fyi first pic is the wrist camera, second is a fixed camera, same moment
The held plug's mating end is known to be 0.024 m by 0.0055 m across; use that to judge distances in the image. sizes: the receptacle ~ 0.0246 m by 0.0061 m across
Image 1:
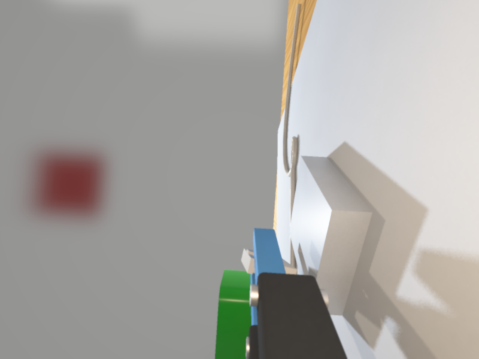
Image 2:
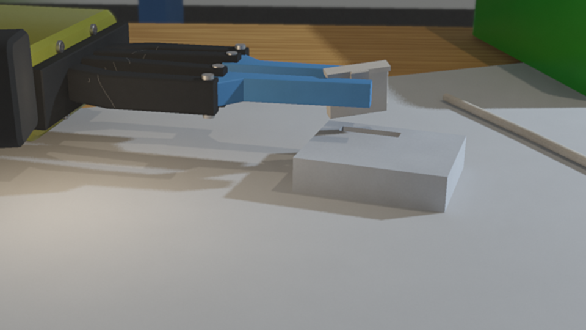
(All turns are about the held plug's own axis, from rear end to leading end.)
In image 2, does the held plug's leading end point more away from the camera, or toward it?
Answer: Away
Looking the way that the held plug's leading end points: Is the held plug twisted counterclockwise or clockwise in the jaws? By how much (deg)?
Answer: 23 degrees counterclockwise
